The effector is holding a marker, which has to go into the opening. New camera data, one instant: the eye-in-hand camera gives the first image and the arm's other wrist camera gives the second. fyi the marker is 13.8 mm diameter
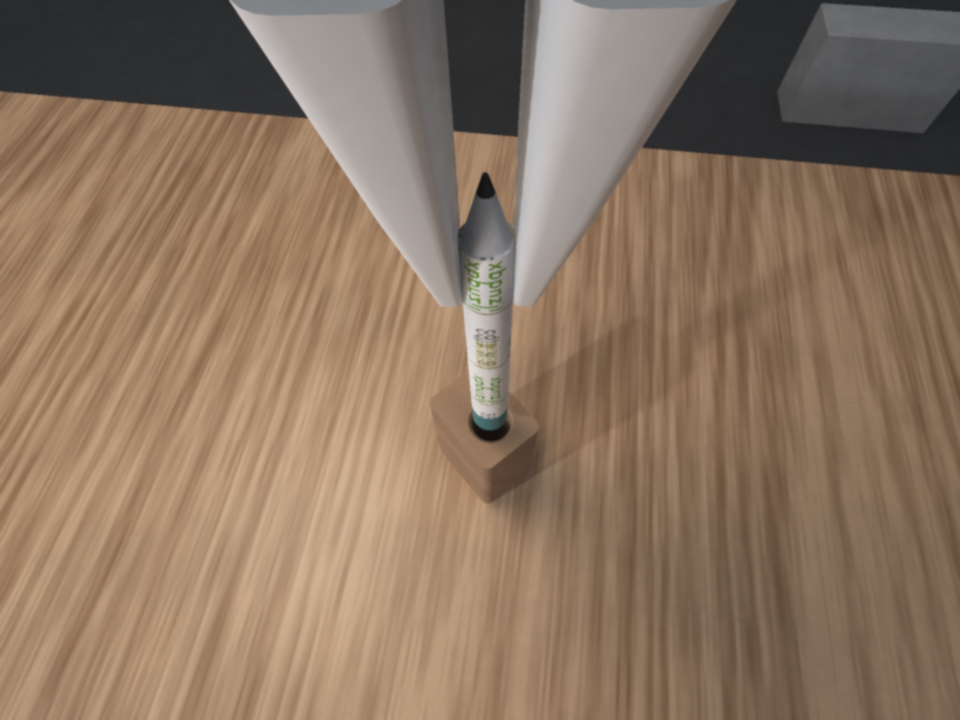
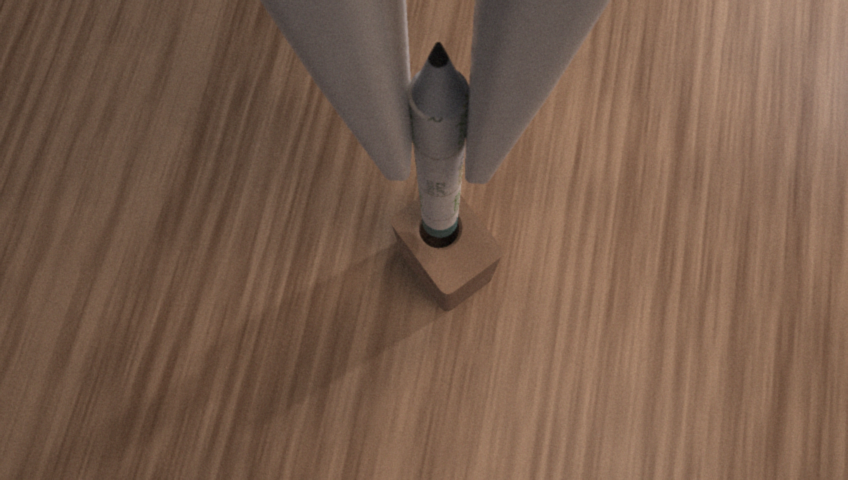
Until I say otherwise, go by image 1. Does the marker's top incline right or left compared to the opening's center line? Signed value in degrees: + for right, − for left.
0
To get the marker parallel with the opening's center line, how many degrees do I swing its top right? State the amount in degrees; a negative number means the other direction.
0
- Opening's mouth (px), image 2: (438, 227)
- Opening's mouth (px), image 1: (491, 421)
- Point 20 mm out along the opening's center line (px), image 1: (491, 401)
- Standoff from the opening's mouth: 8.4 mm
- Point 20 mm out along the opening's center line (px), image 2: (438, 213)
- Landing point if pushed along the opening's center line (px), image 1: (490, 422)
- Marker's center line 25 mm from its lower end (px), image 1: (489, 387)
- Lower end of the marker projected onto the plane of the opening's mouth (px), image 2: (440, 226)
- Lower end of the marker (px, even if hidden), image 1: (490, 414)
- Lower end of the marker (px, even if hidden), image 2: (439, 220)
